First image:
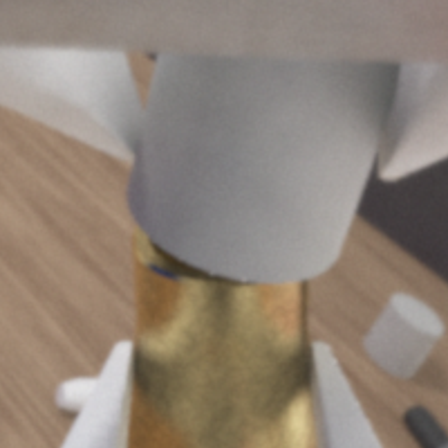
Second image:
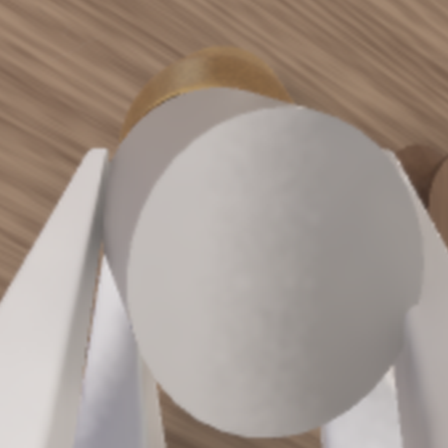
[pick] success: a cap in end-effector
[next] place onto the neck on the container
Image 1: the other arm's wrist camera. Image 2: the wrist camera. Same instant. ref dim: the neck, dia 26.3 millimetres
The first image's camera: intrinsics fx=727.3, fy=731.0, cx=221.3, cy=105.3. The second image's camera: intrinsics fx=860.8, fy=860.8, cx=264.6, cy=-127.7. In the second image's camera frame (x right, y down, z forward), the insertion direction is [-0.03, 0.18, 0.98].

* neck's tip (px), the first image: (221, 231)
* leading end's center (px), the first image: (233, 214)
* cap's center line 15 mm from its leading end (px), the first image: (261, 120)
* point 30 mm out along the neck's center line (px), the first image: (221, 32)
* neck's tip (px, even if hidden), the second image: (202, 187)
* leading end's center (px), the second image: (215, 206)
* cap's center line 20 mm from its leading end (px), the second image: (254, 241)
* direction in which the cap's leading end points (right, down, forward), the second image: [-0.27, 0.17, 0.95]
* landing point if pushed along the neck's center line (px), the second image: (216, 200)
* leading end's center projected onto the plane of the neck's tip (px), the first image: (233, 238)
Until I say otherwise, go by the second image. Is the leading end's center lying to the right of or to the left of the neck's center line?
right
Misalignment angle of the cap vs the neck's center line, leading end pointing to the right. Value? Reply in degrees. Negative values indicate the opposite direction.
-14.3
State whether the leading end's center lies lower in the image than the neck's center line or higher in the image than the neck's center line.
lower
